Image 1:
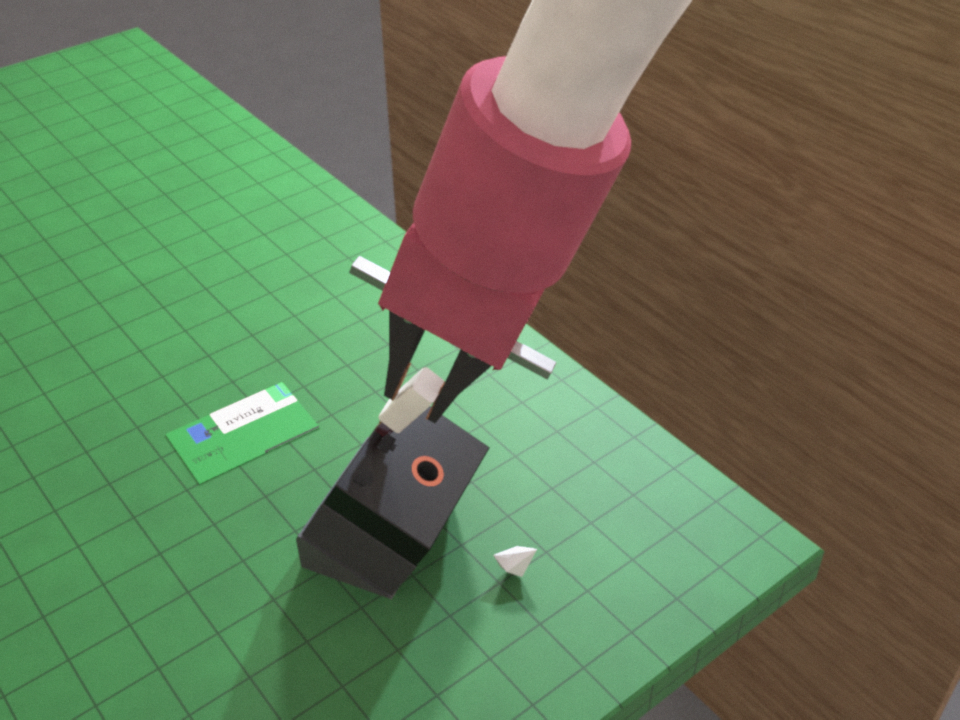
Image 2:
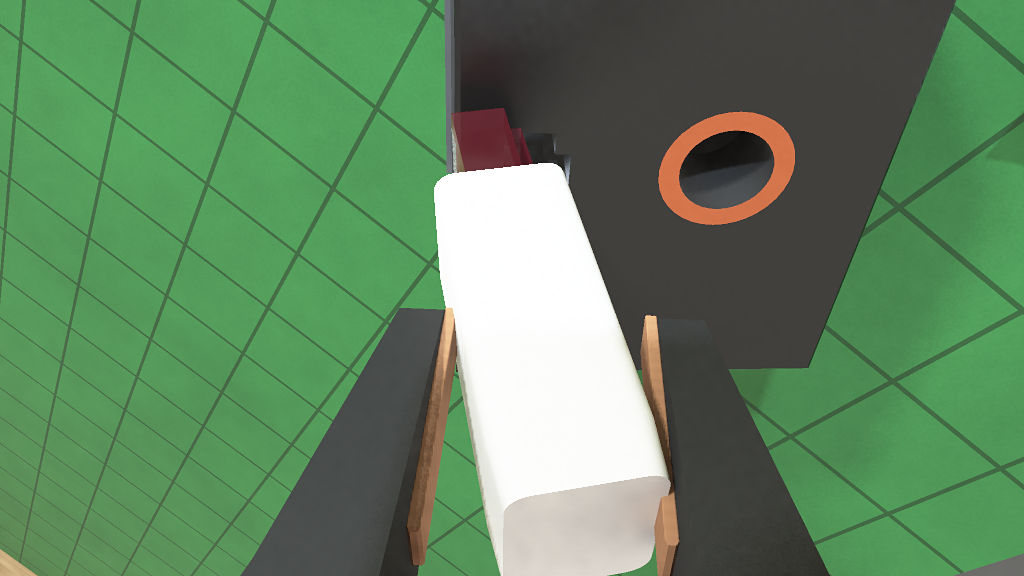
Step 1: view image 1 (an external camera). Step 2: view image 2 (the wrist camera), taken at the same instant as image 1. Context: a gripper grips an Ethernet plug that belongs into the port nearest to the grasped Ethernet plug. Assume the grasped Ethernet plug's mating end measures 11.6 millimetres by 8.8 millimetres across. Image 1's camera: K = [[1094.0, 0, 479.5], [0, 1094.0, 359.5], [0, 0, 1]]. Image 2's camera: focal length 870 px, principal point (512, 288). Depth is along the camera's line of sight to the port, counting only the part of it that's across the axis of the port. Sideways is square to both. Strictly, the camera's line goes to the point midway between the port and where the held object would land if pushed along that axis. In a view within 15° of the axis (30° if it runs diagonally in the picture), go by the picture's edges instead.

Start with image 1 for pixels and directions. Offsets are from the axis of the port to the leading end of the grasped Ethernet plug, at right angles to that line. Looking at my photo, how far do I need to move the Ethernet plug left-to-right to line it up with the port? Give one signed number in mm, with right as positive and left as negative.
+6.9 mm
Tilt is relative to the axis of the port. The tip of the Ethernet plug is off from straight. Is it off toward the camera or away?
away
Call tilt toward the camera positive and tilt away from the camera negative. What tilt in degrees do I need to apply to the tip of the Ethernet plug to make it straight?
+3.5°
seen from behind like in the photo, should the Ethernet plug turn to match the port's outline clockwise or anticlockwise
clockwise
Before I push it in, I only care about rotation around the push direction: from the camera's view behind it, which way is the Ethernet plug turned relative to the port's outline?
Counterclockwise
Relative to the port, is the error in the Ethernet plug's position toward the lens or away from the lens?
Away from the lens
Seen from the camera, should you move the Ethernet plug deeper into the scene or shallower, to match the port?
Shallower
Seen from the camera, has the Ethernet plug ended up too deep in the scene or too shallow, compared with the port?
Too deep
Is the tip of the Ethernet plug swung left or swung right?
It's swung left.
